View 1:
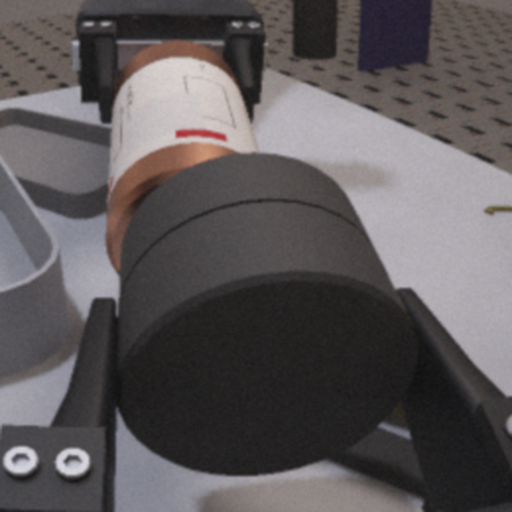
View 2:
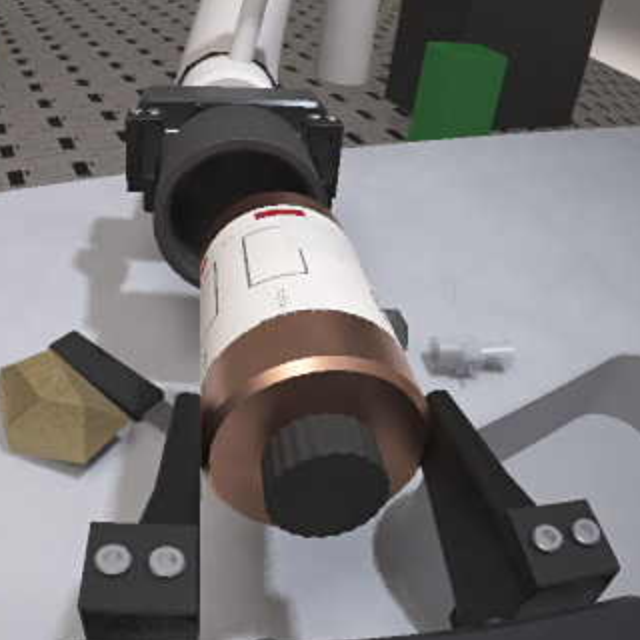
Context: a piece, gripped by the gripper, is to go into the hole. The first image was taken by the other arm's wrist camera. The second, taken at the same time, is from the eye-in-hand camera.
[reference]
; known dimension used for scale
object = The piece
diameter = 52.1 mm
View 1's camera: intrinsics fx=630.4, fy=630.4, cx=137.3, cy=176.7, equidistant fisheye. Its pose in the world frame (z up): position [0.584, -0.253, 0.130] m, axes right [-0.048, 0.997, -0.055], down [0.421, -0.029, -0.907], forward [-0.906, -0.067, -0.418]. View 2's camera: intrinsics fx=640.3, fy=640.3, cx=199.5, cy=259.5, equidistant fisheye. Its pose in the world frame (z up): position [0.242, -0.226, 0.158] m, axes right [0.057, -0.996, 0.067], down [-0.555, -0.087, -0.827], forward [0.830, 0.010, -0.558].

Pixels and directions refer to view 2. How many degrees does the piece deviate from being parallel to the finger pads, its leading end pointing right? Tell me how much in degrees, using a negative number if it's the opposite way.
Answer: 0
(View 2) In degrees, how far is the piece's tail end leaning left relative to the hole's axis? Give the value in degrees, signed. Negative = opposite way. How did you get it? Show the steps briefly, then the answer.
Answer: Leading end at (275,259)
50 mm back along its center line: (293,337)
If it were straight, that would be at (291,345)
The difference has a component of 2.7 px right
At about 3.55 px/mm, that's 2.7 / 3.55 = 0.8 mm
Its tail end leans asin(0.8 / 50) = 1° that way, so its leading end points left
=> -1
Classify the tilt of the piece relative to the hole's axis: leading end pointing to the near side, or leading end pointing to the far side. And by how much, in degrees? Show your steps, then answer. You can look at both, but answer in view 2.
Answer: If it were straight, the piece would be seen about 29° from end-on
It's seen about 27° from end-on
Its tail end leans 29 - 27 = 2° to the near side, so its leading end points to the far side
=> Far side, 2°
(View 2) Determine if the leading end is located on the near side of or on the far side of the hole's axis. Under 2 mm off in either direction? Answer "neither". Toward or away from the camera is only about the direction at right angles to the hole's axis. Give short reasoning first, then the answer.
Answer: View 2: leading end at (275,259), hole at (241,223)
View 1: leading end at (195,246), hole at (242,260)
Let g be the gap along the axis, d the offset away from view 2's camera, and s the offset to the right in view 2
s ≈ 9.7 mm
In view 2 it looks 14.1 mm out along the axis: 0.43 g + 0.9 d - 0.04 s = 14.1
In view 1 it looks 7.1 mm out along the axis: 0.62 g - 0.7 d + 0.35 s = 7.1
Solving: g = 15.7 mm, d = 8.6 mm
=> Far side
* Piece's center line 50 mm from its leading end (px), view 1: (183,156)
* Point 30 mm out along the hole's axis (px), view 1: (229,200)
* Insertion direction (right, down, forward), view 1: [0.00, 0.50, -0.87]
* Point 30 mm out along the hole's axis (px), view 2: (246,263)
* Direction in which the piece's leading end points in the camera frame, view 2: [0.00, -0.44, 0.90]
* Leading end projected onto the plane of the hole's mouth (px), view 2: (270,239)
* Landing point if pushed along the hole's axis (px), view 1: (199,280)
